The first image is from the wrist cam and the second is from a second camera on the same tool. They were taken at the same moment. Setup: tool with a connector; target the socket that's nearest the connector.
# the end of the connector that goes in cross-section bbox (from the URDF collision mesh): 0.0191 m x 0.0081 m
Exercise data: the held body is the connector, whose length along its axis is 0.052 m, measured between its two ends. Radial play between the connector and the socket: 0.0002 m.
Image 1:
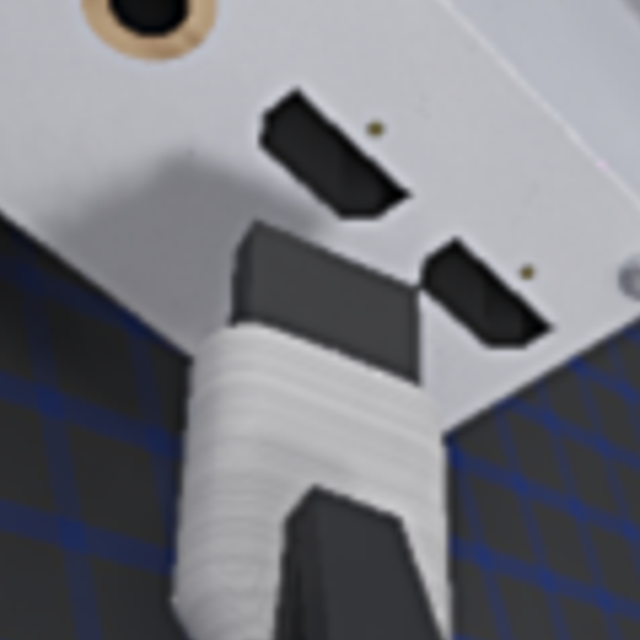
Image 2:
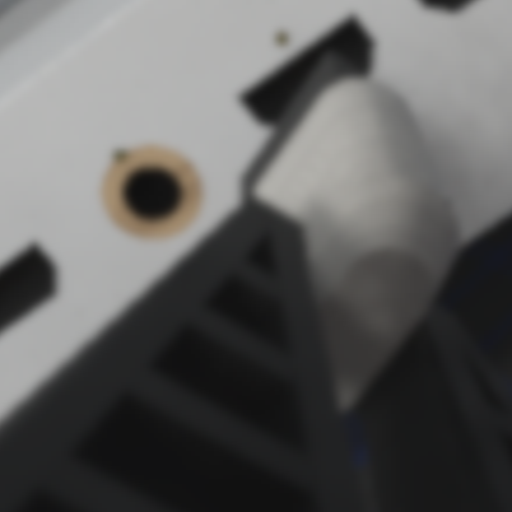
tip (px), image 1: (320, 278)
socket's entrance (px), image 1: (327, 163)
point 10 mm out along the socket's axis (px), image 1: (326, 221)
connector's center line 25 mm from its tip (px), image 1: (317, 456)
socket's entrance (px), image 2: (313, 79)
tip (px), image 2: (311, 132)
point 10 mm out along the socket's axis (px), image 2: (317, 102)
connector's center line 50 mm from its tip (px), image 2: (349, 326)
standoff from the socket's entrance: 0.0207 m
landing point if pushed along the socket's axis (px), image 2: (302, 81)
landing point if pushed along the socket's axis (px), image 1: (323, 153)

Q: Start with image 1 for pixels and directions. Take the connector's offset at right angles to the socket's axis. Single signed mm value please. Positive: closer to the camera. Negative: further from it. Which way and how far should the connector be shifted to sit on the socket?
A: -1.4

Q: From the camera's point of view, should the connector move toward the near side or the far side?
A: Toward the far side.

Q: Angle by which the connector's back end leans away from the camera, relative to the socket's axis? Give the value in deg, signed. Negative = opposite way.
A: 0

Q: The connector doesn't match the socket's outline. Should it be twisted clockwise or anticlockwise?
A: clockwise

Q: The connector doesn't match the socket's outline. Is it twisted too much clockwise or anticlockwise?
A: anticlockwise

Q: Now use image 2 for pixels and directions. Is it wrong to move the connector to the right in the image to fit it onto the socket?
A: No
